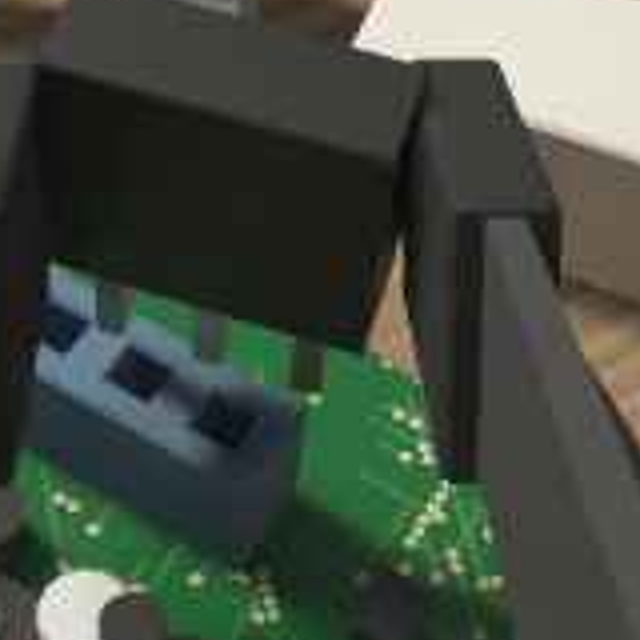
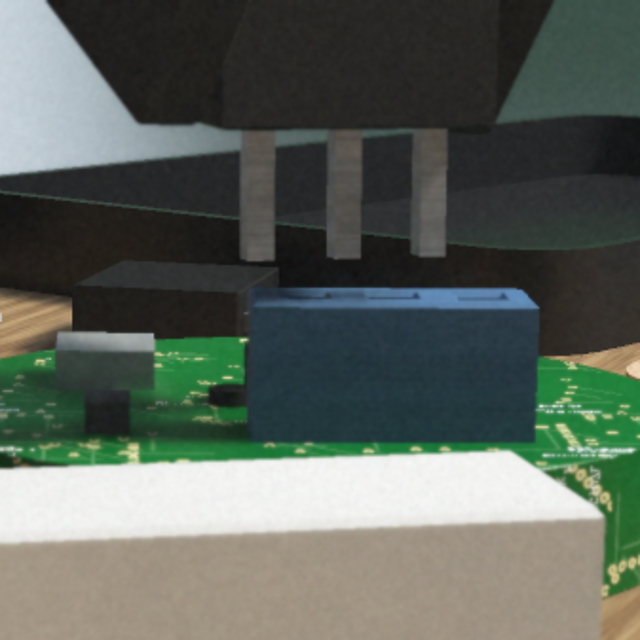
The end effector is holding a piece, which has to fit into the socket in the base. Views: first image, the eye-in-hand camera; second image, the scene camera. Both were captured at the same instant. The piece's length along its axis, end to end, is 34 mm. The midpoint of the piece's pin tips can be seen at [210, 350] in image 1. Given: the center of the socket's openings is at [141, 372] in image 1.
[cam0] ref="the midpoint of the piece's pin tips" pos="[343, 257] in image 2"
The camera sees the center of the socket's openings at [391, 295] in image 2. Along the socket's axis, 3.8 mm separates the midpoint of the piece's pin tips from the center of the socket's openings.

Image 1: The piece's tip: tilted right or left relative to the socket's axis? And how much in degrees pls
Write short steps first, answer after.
Tip at [210, 350]
30 mm back along its center line: [230, 104]
If it were straight, that would be at [232, 100]
The difference has a component of 2.1 px left
At about 14.72 px/mm, that's 2.1 / 14.72 = 0.1 mm
Its top leans asin(0.1 / 30) = 0° that way
=> 0°

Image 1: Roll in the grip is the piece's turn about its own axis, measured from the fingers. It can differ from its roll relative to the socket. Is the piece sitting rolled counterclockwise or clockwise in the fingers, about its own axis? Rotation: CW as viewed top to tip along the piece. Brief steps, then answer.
Across its tip, its midline runs from [100, 317] to [322, 384]
Square in the fingers, that would run from [93, 347] to [326, 353]
So it's rolled about 18° clockwise
=> clockwise

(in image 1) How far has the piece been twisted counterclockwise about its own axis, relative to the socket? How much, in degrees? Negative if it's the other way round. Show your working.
Across its tip, its midline runs from [100, 317] to [322, 384]
Matched to the socket, that would run from [113, 296] to [310, 406]
So it's rolled about 14° counterclockwise
=> 14

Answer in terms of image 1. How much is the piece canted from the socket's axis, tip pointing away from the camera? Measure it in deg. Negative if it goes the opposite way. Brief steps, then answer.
Tip at [210, 350]
30 mm back along its center line: [230, 104]
If it were straight, that would be at [232, 100]
The difference has a component of 4.3 px toward the camera
At about 11.09 px/mm, that's 4.3 / 11.09 = 0.4 mm
Its top leans asin(0.4 / 30) = 1° that way, so its tip points away from the camera
=> 1

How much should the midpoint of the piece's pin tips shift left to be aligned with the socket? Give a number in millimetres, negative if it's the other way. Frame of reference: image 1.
5.3

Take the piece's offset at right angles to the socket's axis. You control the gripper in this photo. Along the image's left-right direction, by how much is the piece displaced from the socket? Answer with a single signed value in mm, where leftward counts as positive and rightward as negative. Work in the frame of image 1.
-5.3 mm

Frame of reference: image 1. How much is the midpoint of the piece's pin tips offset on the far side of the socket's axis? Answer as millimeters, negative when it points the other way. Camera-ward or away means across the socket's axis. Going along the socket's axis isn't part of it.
-0.1
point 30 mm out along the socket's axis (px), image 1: [152, 130]
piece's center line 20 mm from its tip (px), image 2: [346, 30]
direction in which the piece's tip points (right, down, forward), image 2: [-0.02, 0.98, 0.19]
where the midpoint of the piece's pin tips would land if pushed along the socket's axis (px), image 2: [342, 299]
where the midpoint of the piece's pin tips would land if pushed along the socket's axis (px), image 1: [207, 377]

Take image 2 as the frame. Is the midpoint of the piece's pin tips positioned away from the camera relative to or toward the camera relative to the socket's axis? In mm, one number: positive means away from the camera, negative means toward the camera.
-2.9

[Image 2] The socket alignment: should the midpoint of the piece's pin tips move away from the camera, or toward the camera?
away
